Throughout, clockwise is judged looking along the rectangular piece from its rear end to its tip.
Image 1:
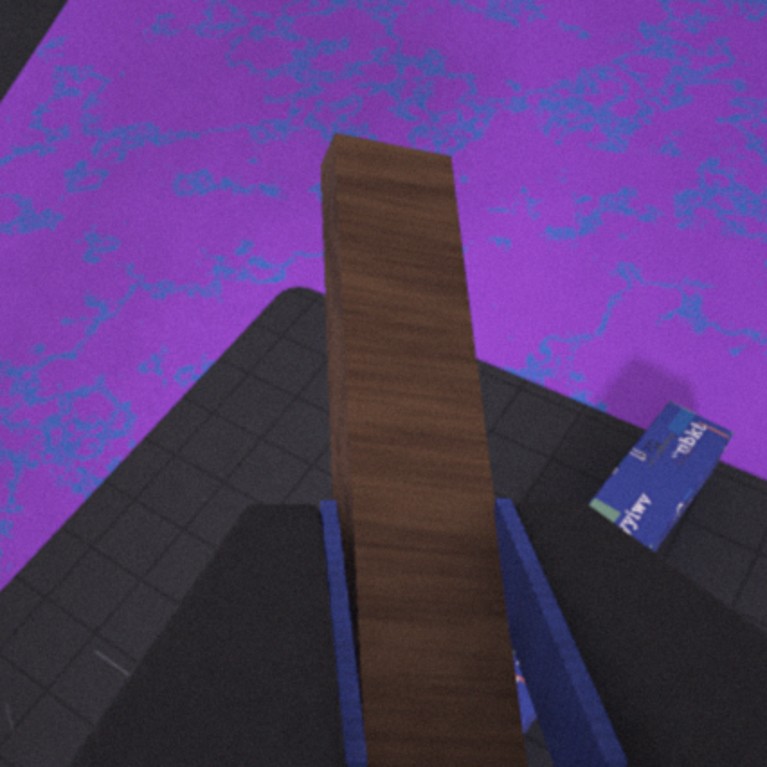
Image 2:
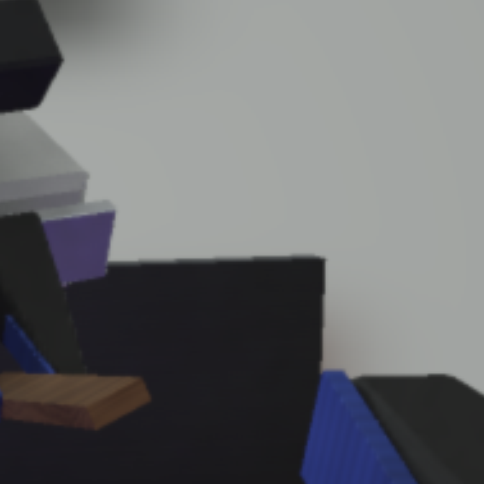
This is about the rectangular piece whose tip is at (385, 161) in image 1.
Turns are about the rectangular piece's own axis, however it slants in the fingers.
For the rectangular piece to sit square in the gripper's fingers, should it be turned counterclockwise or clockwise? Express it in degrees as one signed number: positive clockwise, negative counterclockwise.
-15

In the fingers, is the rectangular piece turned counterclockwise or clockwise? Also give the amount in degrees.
Clockwise, 15°
